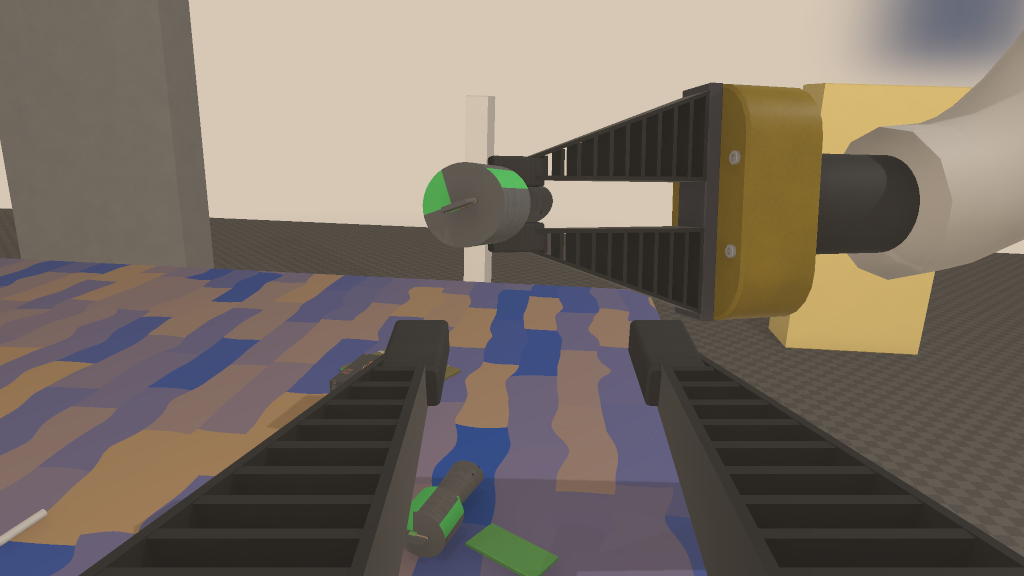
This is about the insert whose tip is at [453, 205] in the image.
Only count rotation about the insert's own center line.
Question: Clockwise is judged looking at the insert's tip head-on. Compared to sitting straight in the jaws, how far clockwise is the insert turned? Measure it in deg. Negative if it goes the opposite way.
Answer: -18
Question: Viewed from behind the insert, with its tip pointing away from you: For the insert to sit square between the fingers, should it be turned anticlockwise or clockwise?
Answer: Anticlockwise
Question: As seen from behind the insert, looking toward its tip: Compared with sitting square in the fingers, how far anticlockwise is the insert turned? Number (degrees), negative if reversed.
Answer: -18
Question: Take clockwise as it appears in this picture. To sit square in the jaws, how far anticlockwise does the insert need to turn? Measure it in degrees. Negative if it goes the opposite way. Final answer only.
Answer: -18
